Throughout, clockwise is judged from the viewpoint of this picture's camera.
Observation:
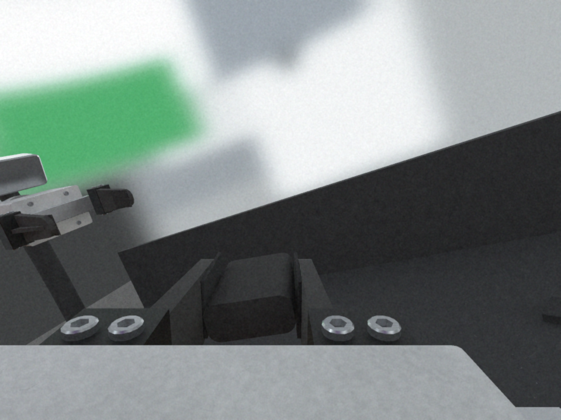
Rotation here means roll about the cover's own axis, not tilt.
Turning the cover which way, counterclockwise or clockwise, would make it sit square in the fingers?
clockwise

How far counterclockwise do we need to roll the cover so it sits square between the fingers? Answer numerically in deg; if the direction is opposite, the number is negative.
-10.8

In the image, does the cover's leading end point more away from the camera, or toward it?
away
